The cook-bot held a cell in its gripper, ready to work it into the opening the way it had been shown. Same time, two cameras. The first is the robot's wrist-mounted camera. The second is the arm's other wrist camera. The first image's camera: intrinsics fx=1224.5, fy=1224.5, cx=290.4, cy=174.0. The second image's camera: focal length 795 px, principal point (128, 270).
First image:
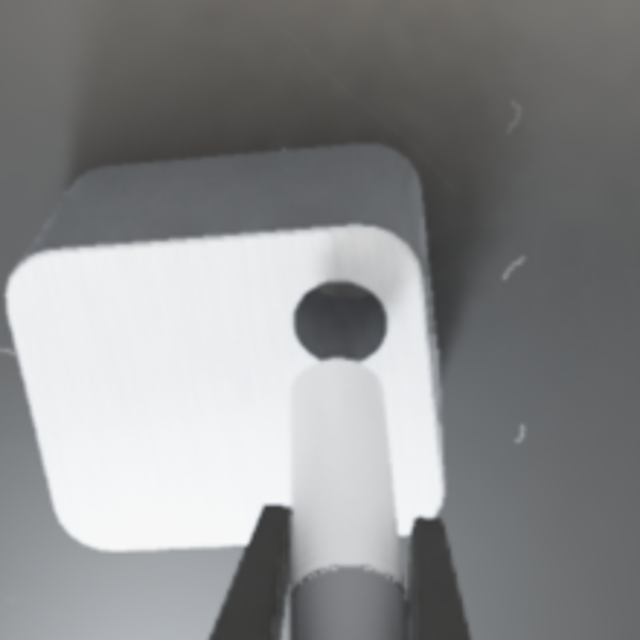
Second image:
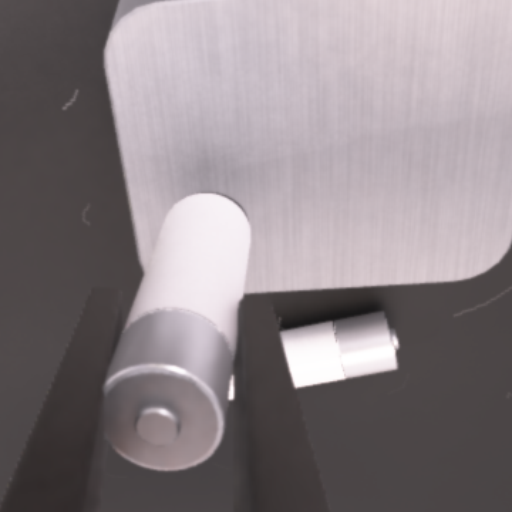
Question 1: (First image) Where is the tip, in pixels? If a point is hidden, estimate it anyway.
(336, 394)
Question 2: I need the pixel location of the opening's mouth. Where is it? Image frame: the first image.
(340, 323)
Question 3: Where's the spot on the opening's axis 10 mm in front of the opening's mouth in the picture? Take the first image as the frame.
(336, 356)
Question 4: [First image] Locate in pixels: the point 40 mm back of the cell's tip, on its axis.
(348, 620)
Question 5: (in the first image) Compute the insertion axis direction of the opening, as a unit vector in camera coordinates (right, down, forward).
[0.09, -0.37, 0.92]
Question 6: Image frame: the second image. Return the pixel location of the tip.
(206, 233)
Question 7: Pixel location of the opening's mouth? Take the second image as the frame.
(207, 227)
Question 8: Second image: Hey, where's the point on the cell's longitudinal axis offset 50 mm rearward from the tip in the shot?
(158, 421)
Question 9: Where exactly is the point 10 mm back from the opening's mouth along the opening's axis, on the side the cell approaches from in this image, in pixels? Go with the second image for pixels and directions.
(206, 261)
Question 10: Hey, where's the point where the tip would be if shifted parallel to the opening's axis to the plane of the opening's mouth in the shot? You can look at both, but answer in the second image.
(207, 198)
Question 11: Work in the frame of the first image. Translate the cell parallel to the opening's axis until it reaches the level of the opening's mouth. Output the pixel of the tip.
(340, 358)
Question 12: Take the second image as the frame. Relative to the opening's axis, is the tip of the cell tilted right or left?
right
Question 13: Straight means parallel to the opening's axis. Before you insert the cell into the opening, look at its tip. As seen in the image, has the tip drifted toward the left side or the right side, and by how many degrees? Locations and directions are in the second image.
The right side, 5 degrees
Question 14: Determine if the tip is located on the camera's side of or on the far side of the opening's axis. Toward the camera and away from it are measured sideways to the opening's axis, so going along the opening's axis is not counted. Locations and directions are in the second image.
camera's side
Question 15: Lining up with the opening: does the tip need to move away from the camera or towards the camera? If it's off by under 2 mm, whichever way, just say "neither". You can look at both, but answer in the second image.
away
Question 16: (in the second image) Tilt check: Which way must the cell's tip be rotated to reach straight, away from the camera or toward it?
The tip must be rotated 10° toward the camera.
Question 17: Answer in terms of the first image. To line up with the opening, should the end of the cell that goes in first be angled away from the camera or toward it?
away
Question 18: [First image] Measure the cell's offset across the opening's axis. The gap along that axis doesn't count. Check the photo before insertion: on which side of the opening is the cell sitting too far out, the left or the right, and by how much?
The right, 1 mm
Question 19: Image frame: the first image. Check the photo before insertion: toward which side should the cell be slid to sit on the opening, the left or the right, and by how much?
The left, 1 mm
